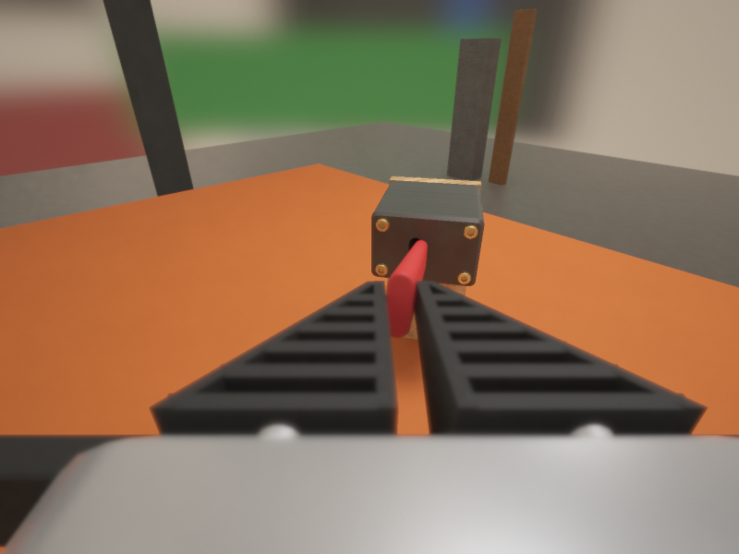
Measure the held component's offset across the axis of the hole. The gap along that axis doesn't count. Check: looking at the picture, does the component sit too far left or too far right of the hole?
Too far right

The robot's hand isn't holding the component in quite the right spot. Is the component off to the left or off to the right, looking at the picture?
It's off to the right.

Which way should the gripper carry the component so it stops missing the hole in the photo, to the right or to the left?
It should carry it to the left.

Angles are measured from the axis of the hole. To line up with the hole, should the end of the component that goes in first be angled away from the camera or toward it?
toward

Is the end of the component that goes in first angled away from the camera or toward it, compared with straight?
away

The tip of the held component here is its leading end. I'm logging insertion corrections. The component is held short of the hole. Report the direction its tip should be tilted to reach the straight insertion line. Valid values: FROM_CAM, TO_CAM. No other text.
TO_CAM
